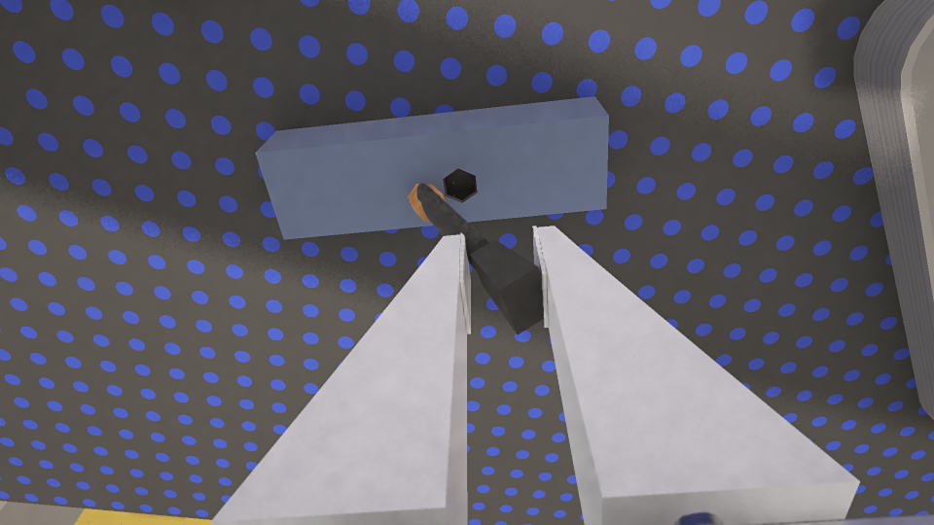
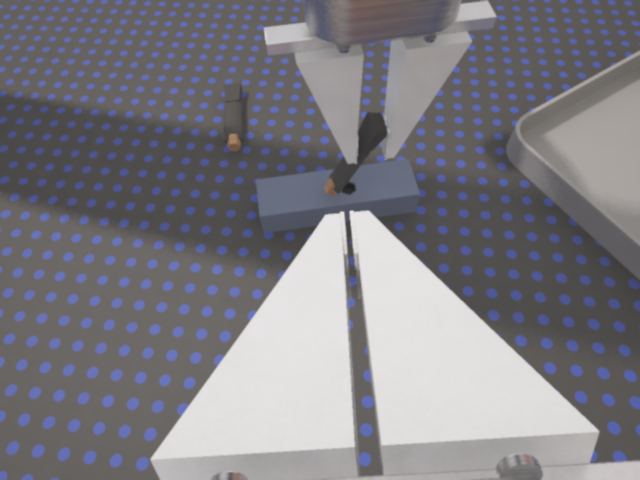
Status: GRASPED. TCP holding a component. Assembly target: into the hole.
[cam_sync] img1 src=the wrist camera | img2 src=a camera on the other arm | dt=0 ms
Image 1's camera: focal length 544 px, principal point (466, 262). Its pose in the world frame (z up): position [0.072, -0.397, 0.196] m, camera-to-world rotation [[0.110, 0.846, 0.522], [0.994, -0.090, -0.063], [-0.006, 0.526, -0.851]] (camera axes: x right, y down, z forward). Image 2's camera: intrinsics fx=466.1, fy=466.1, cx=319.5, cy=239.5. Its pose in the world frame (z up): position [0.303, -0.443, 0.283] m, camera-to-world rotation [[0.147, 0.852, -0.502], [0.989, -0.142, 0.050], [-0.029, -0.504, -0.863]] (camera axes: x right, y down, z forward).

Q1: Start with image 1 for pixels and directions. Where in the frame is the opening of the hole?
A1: (460, 186)

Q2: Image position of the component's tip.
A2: (421, 196)

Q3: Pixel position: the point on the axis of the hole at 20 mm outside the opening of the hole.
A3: (458, 217)

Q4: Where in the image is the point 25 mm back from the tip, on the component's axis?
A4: (457, 231)

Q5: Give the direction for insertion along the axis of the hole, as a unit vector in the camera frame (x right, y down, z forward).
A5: [0.01, -0.53, 0.85]

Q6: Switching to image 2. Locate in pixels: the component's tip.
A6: (330, 190)

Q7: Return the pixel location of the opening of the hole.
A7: (348, 187)

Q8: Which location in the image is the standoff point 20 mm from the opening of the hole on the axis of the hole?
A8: (349, 167)

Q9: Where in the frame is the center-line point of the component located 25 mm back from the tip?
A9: (348, 164)

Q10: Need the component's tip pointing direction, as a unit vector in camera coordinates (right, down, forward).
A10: [-0.40, 0.50, 0.77]

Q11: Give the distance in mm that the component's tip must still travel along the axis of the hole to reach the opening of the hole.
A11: 2 mm

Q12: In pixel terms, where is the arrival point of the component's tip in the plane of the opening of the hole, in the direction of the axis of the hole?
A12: (330, 191)

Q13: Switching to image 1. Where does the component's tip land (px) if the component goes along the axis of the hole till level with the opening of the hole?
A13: (422, 193)

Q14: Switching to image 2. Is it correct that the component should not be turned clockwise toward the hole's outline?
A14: No

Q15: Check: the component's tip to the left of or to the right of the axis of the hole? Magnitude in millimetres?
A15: Left, 11 mm

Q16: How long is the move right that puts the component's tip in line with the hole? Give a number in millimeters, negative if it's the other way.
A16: 11

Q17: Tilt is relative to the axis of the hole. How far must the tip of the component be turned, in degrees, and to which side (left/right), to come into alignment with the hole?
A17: 25 degrees, right

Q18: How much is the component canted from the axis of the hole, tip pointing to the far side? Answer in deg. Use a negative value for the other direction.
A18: -4

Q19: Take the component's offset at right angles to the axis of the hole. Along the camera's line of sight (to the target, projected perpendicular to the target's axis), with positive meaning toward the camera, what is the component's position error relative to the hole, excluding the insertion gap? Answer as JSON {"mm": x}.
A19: {"mm": 3}

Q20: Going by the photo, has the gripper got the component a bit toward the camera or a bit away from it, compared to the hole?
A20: A bit toward the camera, 3 mm.
